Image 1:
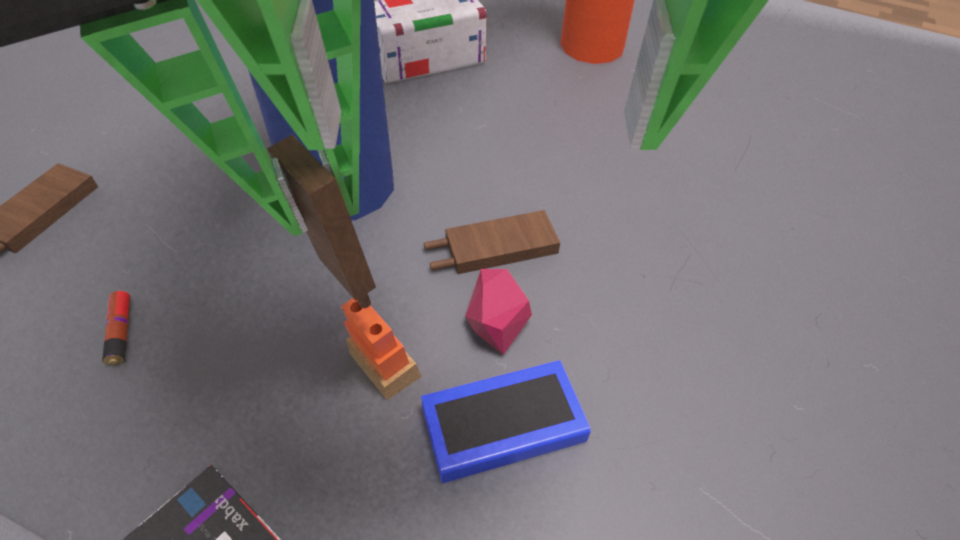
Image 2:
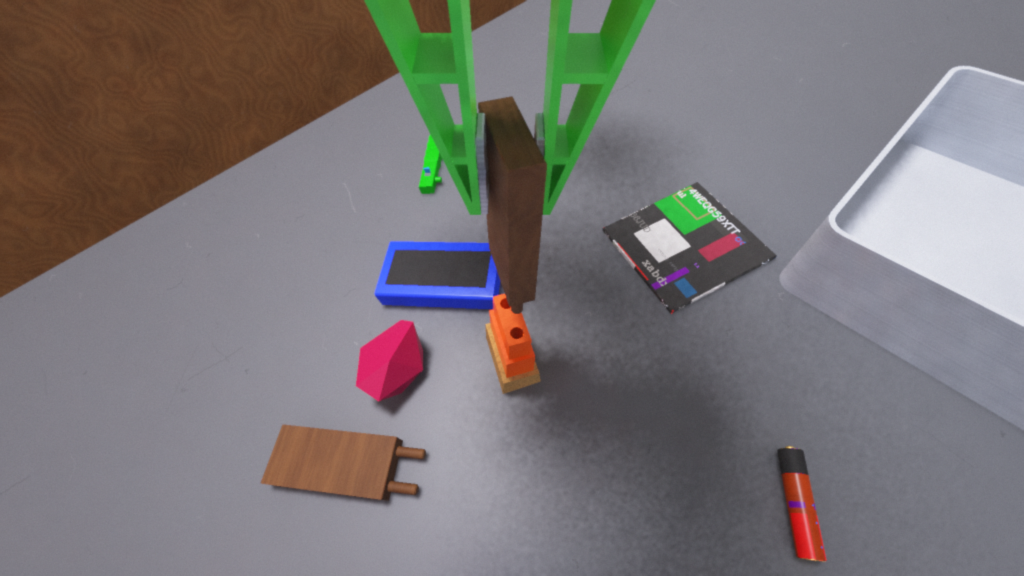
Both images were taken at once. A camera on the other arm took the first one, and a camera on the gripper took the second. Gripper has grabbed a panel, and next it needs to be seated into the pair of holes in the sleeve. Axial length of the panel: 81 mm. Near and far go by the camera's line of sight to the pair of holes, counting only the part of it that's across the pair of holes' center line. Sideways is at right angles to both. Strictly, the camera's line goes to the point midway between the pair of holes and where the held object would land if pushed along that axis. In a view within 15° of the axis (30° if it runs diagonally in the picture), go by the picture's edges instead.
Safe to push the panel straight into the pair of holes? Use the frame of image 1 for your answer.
Yes. It's lined up and straight, so slide it straight in.

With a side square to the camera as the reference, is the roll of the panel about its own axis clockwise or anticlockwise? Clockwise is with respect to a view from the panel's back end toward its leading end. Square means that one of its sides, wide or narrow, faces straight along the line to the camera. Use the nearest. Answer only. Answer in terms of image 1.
Anticlockwise

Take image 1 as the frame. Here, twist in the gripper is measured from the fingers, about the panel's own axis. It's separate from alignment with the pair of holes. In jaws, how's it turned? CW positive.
-16.7°
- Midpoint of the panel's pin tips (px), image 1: (355, 292)
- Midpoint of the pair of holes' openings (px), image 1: (365, 317)
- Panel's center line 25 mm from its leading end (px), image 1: (341, 259)
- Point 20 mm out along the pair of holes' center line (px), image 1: (356, 295)
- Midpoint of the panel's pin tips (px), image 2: (511, 293)
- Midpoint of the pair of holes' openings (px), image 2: (511, 317)
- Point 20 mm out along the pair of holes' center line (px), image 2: (511, 295)
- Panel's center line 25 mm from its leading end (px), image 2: (511, 258)
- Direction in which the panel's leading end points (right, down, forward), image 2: [0.00, 0.53, 0.85]
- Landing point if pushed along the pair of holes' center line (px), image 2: (511, 317)
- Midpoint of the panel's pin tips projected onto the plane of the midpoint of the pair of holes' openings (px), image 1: (366, 317)
